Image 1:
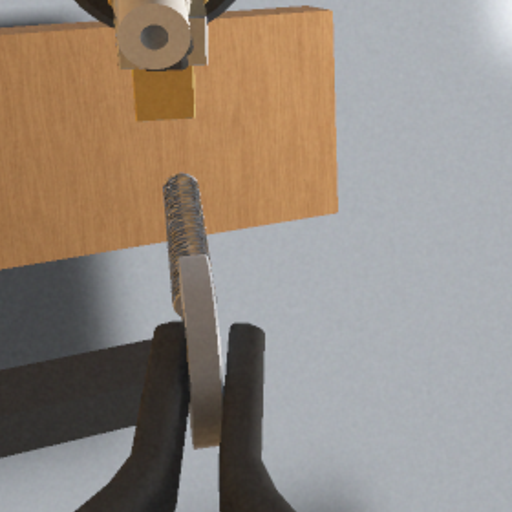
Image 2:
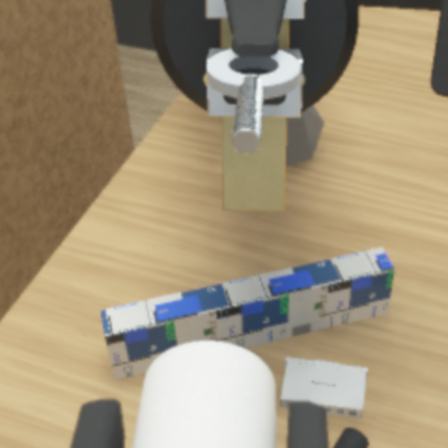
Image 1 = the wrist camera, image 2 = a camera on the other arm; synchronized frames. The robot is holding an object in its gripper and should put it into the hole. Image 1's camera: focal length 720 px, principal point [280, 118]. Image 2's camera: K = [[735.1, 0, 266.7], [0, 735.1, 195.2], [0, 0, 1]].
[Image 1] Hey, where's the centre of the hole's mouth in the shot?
[154, 37]

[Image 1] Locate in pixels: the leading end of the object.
[180, 186]

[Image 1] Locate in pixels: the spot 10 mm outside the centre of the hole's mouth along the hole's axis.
[155, 56]

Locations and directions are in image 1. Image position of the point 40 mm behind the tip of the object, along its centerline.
[204, 383]

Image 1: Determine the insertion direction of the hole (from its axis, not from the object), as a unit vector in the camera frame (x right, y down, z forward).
[-0.18, -0.53, 0.83]

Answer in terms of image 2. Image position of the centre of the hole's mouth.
[210, 389]

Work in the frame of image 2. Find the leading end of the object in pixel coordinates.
[245, 141]

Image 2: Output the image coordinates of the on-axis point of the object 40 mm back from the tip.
[254, 62]

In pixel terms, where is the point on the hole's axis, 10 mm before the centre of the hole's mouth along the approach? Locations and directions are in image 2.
[214, 336]

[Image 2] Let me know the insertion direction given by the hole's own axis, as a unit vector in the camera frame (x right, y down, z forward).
[0.00, 0.55, -0.84]

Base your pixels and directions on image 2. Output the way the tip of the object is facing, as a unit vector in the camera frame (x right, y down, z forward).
[-0.03, 0.55, -0.83]

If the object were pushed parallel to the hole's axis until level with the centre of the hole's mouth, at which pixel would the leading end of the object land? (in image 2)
[235, 376]

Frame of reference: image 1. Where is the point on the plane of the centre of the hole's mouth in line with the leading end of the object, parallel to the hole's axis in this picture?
[163, 24]

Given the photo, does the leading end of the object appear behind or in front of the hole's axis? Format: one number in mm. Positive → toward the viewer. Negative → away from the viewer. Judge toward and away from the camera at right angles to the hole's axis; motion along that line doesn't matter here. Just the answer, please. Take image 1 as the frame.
3.4

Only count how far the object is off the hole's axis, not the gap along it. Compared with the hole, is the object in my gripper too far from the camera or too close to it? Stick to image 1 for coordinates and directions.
It's too close to the camera.

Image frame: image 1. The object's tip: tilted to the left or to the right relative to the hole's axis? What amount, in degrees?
left, 1°

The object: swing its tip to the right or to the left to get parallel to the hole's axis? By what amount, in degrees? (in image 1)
right, 1°

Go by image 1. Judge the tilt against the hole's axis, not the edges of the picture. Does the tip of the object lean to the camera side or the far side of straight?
It leans to the far side, by 2°.

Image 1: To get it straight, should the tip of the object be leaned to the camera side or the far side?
Lean it 2° to the camera side.

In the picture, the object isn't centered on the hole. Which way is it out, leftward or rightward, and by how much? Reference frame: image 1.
Rightward, 2.5 mm

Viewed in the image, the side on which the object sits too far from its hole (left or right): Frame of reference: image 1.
Right
